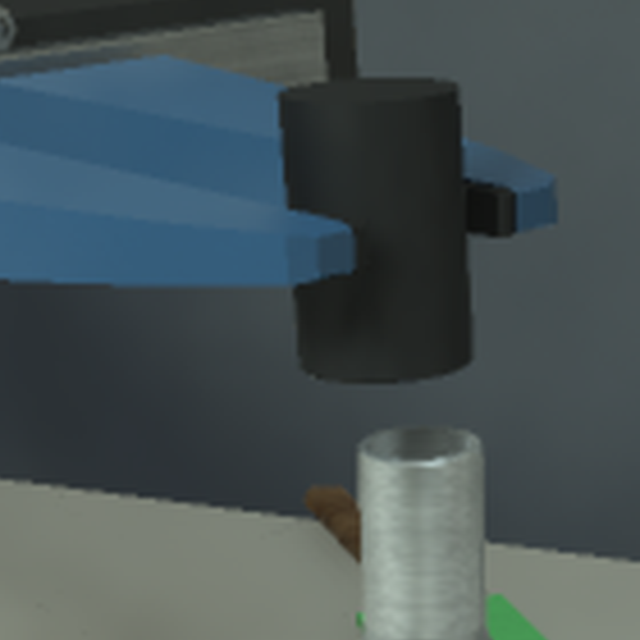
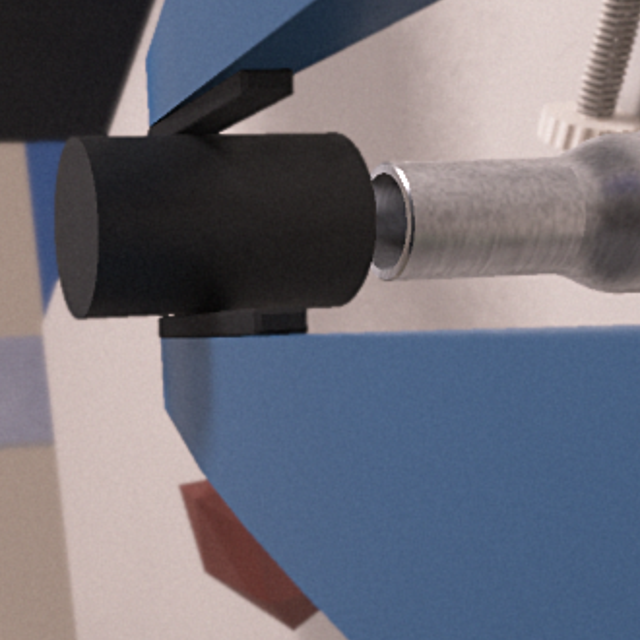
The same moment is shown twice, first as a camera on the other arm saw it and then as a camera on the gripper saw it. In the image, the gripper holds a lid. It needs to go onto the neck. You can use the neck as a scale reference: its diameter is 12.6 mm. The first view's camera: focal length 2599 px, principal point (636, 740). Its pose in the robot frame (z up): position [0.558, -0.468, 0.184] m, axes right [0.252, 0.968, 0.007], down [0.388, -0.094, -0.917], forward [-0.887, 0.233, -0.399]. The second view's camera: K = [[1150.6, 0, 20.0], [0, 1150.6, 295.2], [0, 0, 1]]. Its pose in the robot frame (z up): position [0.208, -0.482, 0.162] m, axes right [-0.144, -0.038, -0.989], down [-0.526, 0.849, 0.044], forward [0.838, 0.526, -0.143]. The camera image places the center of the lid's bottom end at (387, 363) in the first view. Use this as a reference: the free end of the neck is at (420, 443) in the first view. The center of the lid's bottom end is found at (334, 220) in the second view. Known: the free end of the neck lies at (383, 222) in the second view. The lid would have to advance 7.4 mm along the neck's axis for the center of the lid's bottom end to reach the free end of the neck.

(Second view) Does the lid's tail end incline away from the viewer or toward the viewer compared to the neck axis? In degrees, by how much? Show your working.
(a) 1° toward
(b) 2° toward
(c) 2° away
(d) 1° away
If it were straight, the lid would be seen about 66° from end-on
It's seen about 64° from end-on
Its tail end leans 66 - 64 = 2° toward the viewer, so its leading end points away from the viewer
Answer: b
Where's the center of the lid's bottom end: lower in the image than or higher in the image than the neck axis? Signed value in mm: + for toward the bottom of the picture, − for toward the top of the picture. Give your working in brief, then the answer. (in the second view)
Leading end at (334, 220), neck at (383, 222)
Gap along the axis ≈ 7.4 mm
Pushed straight on, it lands at (404, 217)
Its miss has a component of 3.5 px toward the top of the picture
Scale that way ≈ 9.65 px/mm
Offset = 3.5 / 9.65 = 0.4 mm
Answer: -0.4
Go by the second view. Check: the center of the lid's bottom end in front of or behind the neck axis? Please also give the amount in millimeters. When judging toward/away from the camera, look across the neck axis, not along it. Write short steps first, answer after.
The second view: leading end at (334, 220), neck at (383, 222)
The first view: leading end at (387, 363), neck at (420, 443)
Let g be the gap along the axis, d the offset away from the second view's camera, and s the offset downward in the second view
s ≈ -0.4 mm
In the second view it looks 4.7 mm out along the axis: 0.9 g + 0.44 d = 4.7
In the first view it looks 8.1 mm out along the axis: 0.96 g - 0.23 d + 0.18 s = 8.1
Solving: g = 7.4 mm, d = -4.5 mm
Answer: 4.5 mm in front
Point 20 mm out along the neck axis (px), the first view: (415, 246)
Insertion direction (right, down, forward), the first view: [-0.01, 0.92, 0.40]
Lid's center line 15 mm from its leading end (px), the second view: (193, 224)
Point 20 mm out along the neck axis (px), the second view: (200, 228)
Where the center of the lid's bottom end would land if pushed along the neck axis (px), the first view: (389, 434)
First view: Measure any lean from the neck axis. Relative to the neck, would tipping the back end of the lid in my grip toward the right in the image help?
Yes
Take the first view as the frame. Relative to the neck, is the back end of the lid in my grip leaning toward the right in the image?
No
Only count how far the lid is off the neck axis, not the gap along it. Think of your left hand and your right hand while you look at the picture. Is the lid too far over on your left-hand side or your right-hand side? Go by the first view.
It's too far over on the left-hand side.
